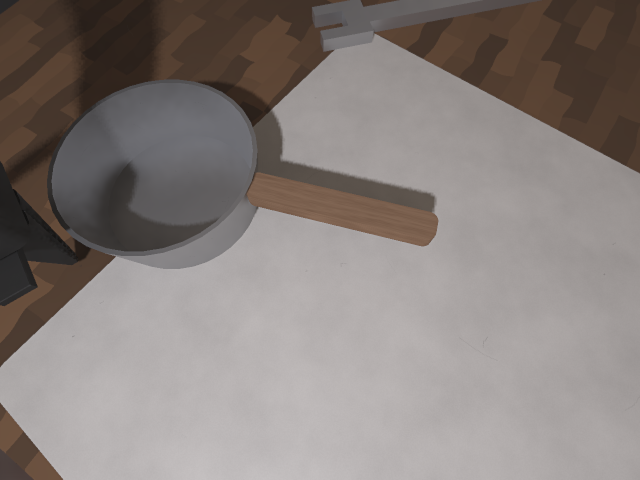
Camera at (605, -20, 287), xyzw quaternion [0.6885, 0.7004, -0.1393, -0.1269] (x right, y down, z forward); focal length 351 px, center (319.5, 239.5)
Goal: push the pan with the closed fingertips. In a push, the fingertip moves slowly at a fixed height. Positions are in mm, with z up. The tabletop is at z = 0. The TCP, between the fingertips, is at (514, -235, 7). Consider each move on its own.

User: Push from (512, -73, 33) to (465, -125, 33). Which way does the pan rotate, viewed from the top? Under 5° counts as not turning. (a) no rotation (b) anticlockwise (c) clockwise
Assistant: a

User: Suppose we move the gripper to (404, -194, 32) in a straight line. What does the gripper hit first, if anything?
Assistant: The pan

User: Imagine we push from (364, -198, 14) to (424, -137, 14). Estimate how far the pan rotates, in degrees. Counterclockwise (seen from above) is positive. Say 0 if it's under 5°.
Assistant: -12

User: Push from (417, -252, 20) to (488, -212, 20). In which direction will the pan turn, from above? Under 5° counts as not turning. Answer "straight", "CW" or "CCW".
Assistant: CCW

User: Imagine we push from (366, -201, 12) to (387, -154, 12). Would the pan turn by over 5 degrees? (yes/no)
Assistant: yes

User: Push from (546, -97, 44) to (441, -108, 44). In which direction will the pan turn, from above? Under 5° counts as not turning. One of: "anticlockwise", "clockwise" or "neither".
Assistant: anticlockwise

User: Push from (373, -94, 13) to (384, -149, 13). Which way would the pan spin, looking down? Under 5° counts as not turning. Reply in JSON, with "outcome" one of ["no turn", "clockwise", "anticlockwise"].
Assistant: {"outcome": "anticlockwise"}

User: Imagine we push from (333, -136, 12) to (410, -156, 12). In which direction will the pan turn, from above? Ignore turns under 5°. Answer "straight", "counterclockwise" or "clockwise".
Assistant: counterclockwise
